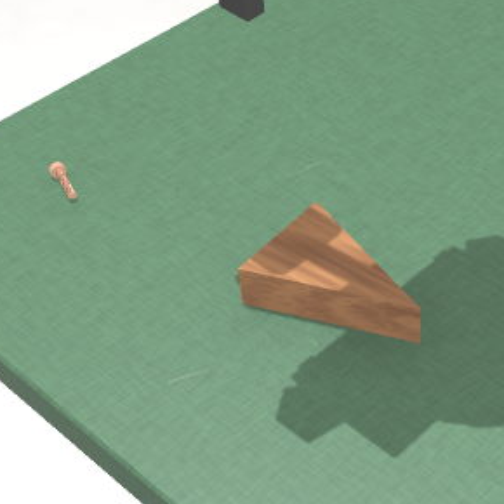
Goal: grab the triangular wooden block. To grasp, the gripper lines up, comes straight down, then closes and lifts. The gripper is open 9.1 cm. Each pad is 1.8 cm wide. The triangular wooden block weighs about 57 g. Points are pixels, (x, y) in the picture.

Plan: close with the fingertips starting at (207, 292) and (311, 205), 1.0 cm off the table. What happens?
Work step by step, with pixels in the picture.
Way in: clear.
Between the pads: nothing. They close 0.5 cm to the side of it.
Answer: The fingers miss it, and close on air.
